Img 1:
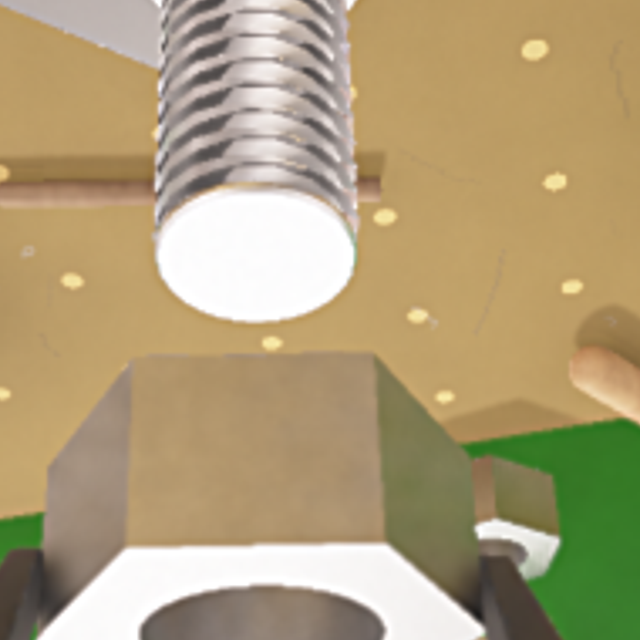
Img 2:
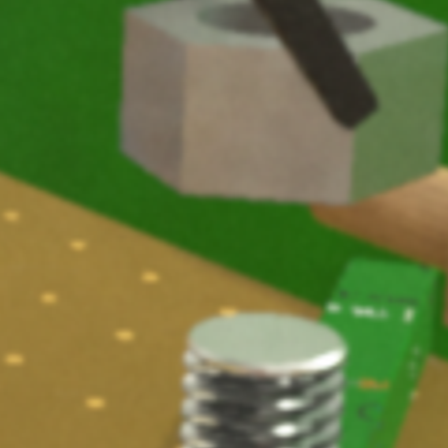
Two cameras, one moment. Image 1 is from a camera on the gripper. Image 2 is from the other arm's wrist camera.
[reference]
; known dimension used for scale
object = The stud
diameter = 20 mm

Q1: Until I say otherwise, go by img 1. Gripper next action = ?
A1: It's lined up and straight, so guide it straight on.
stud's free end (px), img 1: (256, 261)
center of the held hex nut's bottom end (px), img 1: (259, 459)
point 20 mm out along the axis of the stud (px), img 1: (258, 441)
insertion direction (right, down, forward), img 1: [-0.02, -0.90, 0.44]
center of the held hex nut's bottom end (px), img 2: (277, 163)
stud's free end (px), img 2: (266, 338)
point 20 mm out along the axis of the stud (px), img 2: (275, 177)
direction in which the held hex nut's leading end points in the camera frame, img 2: [-0.02, 0.94, 0.34]
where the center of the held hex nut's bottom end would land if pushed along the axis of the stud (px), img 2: (267, 338)
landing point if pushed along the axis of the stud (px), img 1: (257, 262)
